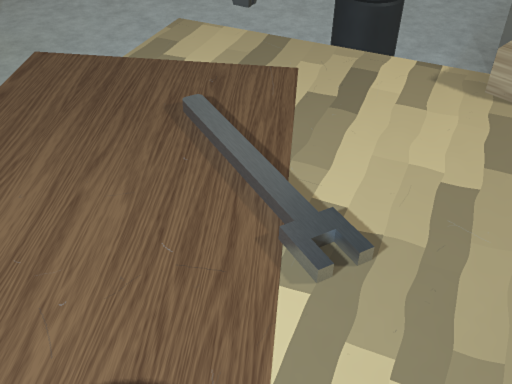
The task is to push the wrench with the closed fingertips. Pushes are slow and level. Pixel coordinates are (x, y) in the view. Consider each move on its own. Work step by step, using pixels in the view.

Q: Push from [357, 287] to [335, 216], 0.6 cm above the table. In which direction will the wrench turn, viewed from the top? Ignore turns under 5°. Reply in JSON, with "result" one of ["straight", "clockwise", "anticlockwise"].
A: Center of mass: [260, 175]
Looking along the push, its line passes 4.7 cm right of the center of mass.
Pushing on the right turns it counterclockwise.
Answer: {"result": "anticlockwise"}

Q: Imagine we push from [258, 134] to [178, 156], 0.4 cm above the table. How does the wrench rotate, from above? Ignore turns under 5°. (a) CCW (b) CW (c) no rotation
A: Center of mass: [260, 175]
Looking along the push, its line passes 5.5 cm right of the center of mass.
Pushing on the right turns it counterclockwise.
Answer: a

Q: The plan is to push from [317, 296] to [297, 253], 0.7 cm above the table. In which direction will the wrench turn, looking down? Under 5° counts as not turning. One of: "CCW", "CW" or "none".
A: Center of mass: [260, 175]
Looking along the push, its line passes 0.1 cm left of the center of mass.
That leaves almost no lever to turn it.
Answer: none

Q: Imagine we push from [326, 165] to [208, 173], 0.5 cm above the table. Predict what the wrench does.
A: Center of mass: [260, 175]
Looking along the push, its line passes 0.8 cm right of the center of mass.
Pushing on the right turns it counterclockwise.
Answer: It slides, and turns counterclockwise by about 15° (seen from above).

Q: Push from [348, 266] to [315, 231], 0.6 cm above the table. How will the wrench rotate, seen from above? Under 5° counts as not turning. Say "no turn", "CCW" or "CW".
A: Center of mass: [260, 175]
The line of the push goes through the center of mass.
That leaves almost no lever to turn it.
Answer: no turn

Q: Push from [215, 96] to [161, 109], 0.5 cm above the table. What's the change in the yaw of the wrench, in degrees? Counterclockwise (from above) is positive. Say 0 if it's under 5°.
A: Center of mass: [260, 175]
Looking along the push, its line passes 13.1 cm right of the center of mass.
Pushing on the right turns it counterclockwise.
Answer: 14

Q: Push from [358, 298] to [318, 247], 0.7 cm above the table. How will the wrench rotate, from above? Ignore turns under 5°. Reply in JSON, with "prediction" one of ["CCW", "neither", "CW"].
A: Center of mass: [260, 175]
The line of the push goes through the center of mass.
That leaves almost no lever to turn it.
Answer: {"prediction": "neither"}

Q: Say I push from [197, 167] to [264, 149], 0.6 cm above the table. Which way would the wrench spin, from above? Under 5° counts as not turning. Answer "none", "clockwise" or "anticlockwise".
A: Center of mass: [260, 175]
Looking along the push, its line passes 3.1 cm left of the center of mass.
Pushing on the left turns it clockwise.
Answer: clockwise
